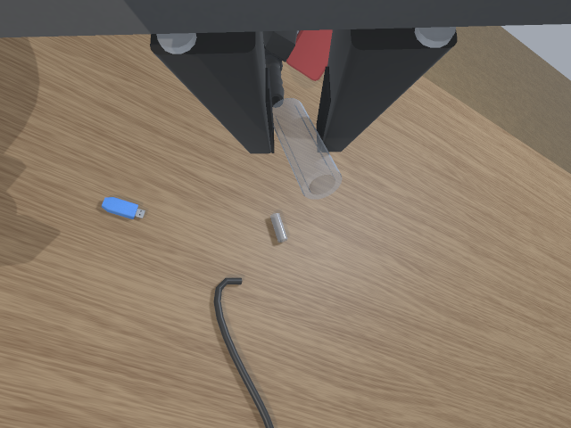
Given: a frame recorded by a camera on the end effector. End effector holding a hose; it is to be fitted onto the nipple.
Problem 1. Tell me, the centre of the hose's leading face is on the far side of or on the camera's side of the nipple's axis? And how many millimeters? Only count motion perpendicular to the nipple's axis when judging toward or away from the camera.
3.1 mm to the camera's side
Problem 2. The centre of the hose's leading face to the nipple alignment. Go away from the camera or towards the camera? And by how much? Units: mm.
3.1 mm away
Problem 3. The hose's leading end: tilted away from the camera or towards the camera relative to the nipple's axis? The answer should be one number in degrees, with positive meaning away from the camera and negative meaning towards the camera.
-6.8
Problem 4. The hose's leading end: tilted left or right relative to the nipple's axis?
left
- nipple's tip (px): (275, 100)
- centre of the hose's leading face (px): (286, 112)
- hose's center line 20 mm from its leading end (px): (308, 157)
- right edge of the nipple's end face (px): (283, 99)
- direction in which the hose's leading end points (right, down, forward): [-0.29, -0.75, 0.59]
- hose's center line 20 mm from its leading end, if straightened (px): (293, 154)
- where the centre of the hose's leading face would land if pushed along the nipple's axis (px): (282, 90)
